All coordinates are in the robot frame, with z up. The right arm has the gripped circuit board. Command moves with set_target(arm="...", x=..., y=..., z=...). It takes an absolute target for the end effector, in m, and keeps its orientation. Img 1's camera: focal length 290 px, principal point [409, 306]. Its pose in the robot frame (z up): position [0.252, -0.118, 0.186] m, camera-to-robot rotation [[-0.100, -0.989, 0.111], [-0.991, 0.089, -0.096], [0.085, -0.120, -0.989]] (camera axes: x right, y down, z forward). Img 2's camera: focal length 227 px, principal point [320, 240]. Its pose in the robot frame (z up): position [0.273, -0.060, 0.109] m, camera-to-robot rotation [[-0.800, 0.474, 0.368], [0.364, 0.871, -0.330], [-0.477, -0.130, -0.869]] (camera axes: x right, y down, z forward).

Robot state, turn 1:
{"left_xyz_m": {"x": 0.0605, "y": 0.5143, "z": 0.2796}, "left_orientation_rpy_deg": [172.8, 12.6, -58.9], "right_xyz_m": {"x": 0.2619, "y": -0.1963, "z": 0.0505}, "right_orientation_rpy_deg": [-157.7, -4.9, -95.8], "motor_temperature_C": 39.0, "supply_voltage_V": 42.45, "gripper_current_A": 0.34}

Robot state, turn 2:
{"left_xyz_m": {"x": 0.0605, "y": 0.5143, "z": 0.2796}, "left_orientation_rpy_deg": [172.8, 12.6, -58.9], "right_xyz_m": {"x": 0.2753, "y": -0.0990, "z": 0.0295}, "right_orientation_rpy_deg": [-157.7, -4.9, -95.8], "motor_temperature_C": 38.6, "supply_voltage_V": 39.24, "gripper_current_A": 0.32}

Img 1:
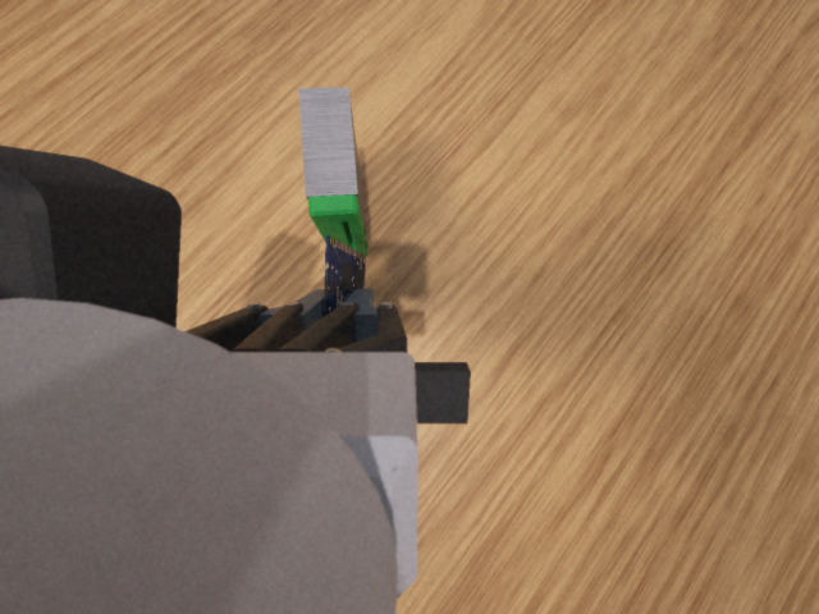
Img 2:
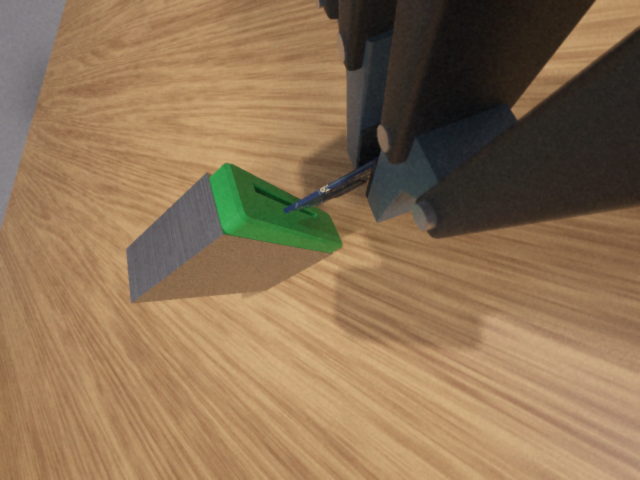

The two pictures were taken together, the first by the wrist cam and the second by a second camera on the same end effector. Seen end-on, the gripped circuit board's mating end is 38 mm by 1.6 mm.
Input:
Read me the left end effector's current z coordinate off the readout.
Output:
0.2796
